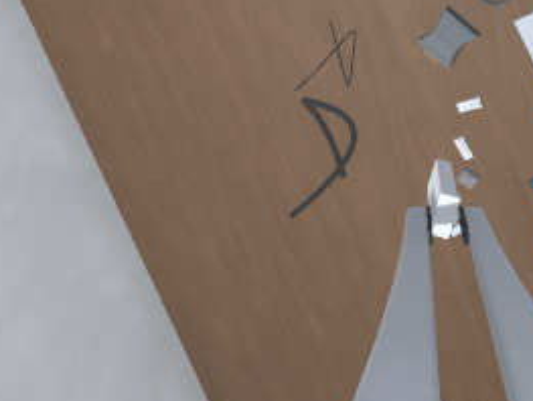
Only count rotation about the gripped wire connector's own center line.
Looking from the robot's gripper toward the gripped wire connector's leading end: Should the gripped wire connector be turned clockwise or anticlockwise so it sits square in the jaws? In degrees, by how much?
anticlockwise, 17 deg

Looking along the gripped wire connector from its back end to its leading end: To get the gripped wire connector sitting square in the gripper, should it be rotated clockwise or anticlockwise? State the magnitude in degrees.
anticlockwise, 17 deg

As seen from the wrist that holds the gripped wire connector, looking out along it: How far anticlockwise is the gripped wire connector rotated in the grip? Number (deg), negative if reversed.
-17
